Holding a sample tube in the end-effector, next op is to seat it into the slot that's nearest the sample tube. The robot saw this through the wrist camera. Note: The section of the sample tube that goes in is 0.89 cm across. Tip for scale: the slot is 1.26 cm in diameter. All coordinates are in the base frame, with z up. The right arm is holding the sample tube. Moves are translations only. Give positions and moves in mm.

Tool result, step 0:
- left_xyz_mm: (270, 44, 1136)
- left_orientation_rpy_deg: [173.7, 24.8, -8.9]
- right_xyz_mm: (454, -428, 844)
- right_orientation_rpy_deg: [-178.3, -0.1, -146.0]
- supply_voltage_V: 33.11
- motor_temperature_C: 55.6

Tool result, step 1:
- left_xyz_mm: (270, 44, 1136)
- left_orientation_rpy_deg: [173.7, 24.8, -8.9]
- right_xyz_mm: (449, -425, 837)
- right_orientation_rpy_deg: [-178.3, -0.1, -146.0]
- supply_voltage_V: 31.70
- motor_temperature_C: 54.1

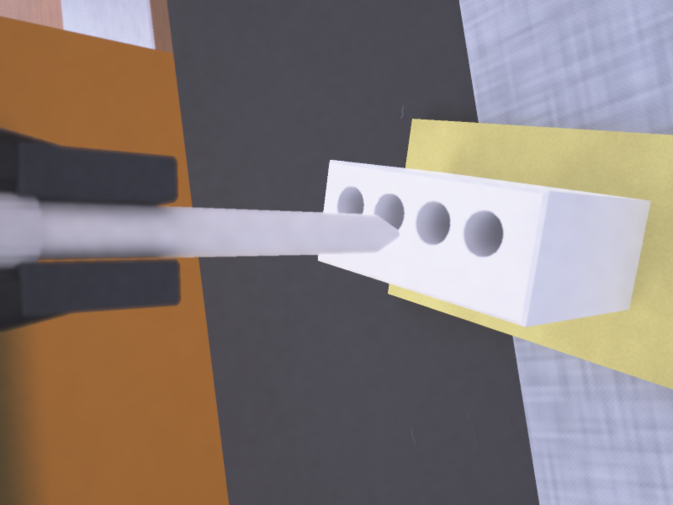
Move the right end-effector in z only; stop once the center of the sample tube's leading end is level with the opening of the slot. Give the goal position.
(449, -425, 806)
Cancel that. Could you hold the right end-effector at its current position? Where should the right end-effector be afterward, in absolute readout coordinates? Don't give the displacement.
(449, -425, 837)
